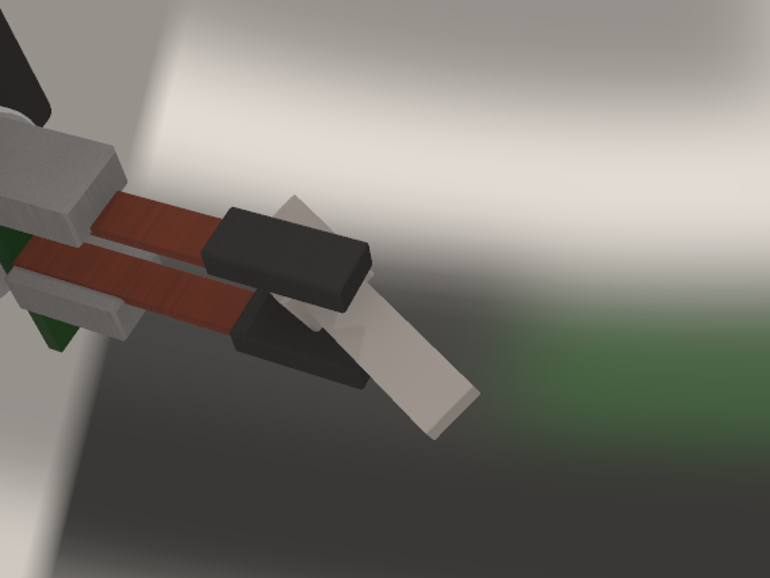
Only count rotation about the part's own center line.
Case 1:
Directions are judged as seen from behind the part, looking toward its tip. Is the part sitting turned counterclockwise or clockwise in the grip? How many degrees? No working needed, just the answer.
21° clockwise
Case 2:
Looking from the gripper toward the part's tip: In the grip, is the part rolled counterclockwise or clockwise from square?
clockwise
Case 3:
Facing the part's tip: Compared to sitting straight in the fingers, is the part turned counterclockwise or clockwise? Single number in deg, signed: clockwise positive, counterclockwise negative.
-21
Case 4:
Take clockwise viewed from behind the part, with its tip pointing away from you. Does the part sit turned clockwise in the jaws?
yes
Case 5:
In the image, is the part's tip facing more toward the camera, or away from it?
toward
